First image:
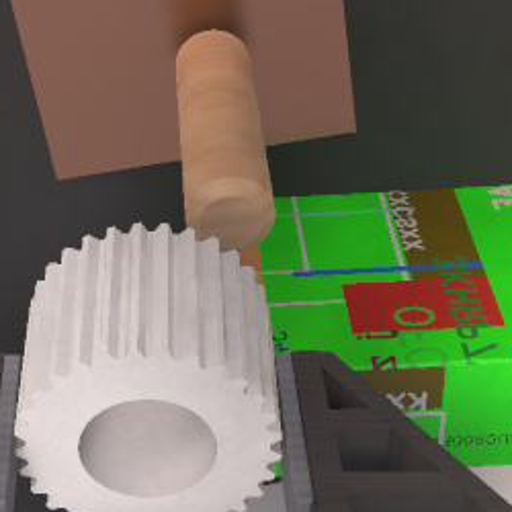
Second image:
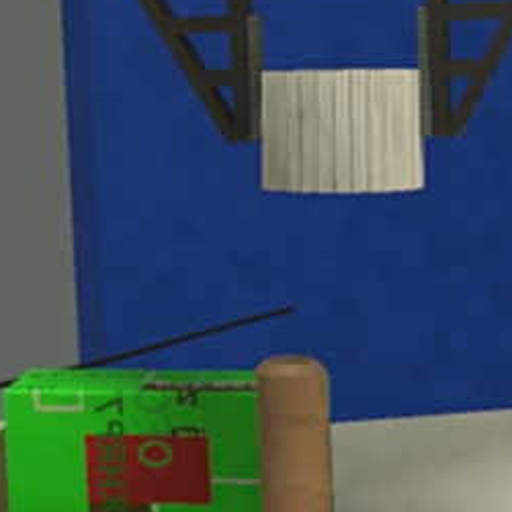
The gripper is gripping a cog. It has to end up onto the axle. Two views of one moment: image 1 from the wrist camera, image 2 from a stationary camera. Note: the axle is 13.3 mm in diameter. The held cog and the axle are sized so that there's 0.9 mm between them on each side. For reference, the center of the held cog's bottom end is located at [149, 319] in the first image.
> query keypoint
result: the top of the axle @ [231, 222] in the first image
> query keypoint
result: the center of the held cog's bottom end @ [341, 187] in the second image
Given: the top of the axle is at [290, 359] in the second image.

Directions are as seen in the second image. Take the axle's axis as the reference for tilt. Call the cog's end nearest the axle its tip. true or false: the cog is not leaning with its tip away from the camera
true
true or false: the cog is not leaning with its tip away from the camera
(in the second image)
true
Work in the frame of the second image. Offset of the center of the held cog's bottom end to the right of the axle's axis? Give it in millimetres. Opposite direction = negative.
10.9
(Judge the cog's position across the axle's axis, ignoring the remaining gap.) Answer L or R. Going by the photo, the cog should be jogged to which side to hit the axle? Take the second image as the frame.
L
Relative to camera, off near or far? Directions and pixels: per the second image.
Near
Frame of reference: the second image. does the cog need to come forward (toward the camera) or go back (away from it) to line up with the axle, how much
back, 10.3 mm
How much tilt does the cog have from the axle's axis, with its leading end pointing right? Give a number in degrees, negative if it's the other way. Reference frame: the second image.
-2
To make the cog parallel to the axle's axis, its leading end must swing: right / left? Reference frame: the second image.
Right
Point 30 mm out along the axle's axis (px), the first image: [246, 351]
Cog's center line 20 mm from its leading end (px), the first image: [147, 437]
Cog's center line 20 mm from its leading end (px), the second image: [340, 80]
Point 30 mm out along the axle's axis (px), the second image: [283, 207]
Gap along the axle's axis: 34.6 mm
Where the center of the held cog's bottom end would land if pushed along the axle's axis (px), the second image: [349, 369]
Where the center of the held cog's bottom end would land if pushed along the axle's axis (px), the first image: [146, 172]
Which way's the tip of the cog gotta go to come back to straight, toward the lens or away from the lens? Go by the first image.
Away
